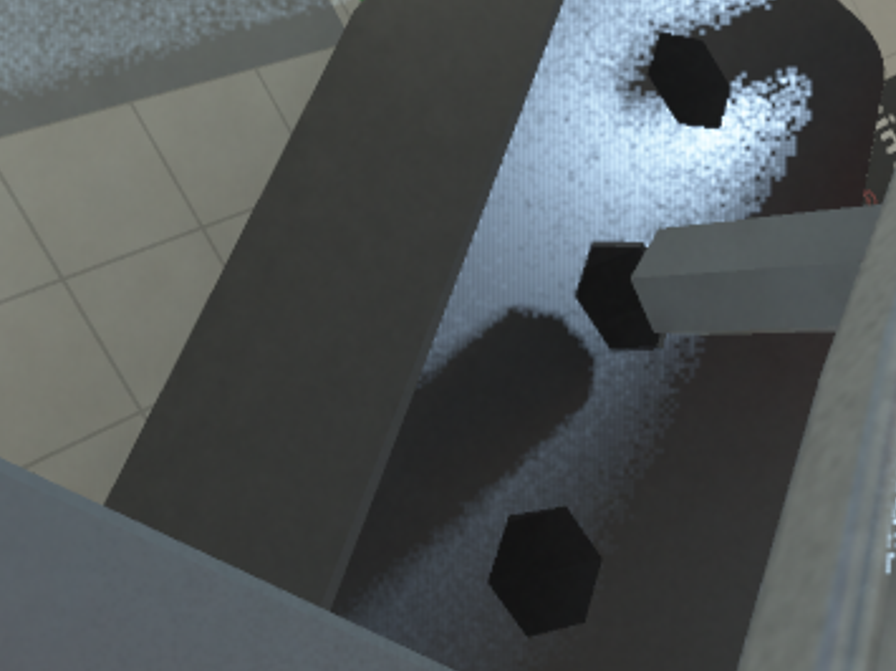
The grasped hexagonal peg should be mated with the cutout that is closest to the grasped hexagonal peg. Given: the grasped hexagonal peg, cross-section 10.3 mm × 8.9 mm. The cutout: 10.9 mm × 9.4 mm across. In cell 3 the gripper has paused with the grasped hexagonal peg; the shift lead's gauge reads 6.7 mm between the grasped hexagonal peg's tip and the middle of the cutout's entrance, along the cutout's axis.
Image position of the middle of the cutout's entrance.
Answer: [627, 295]
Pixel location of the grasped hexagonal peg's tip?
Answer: [677, 282]
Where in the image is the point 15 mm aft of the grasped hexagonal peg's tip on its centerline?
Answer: [792, 274]
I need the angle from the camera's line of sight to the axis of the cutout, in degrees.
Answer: 44 deg
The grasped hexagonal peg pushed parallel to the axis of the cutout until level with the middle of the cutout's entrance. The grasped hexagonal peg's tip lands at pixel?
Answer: [625, 302]
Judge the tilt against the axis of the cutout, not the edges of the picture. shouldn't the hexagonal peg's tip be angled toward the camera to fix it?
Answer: yes
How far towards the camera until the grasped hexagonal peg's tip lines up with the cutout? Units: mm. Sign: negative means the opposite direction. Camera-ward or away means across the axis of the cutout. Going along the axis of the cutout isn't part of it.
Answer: -0.5
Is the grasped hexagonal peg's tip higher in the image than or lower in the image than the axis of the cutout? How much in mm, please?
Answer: Lower, 0.5 mm
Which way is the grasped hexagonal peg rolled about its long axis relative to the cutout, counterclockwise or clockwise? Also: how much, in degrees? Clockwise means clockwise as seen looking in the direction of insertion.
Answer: Clockwise, 5 deg
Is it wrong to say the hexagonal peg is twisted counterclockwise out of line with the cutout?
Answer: Yes
